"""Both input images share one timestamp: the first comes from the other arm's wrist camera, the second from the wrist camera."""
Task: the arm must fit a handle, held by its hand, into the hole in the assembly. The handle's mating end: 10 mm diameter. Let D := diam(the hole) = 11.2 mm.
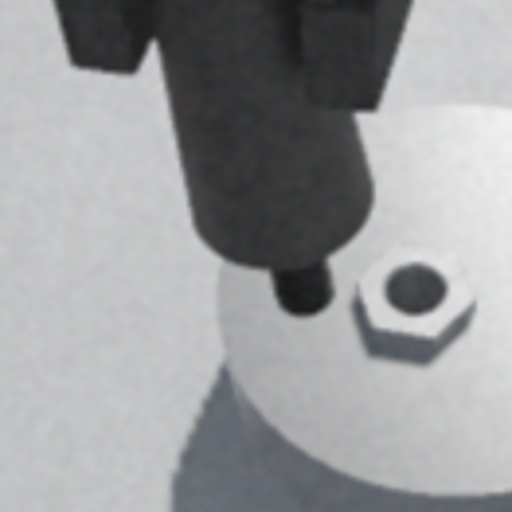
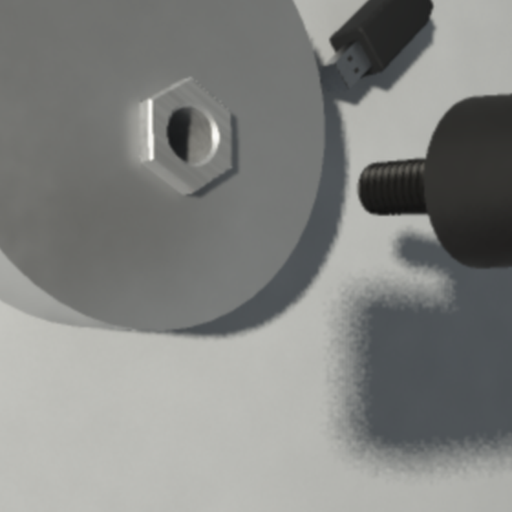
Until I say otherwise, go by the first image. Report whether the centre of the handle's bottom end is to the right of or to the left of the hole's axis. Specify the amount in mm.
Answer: 18.8 mm left
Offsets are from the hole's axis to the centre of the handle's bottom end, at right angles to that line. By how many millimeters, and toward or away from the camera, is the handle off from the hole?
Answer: 18.0 mm toward the camera.
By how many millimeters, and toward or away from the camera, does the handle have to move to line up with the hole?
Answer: 18.0 mm away from the camera.
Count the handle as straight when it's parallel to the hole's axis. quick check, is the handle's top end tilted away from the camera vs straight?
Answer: yes
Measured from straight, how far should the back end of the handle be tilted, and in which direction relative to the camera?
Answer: 2.9°, toward the camera
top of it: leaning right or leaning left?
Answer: left
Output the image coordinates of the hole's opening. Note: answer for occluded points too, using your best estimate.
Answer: (415, 289)
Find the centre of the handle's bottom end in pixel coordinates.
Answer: (306, 295)
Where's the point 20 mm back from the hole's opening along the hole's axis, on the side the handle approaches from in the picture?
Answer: (411, 219)
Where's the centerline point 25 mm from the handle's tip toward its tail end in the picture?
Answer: (280, 189)
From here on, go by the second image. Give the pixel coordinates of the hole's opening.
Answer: (192, 134)
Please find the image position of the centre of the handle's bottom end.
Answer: (375, 189)
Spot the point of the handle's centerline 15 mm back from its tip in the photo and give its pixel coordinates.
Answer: (441, 185)
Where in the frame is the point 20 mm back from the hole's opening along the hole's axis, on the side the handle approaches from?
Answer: (260, 115)
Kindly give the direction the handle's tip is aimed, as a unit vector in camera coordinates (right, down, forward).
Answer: [-0.54, -0.02, 0.84]
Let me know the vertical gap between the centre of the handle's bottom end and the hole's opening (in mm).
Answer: 25.3
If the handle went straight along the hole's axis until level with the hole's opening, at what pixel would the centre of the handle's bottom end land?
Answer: (282, 202)
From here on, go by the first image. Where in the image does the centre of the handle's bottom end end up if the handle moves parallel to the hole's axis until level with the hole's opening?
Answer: (319, 380)
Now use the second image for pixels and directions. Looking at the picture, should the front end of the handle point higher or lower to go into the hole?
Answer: lower
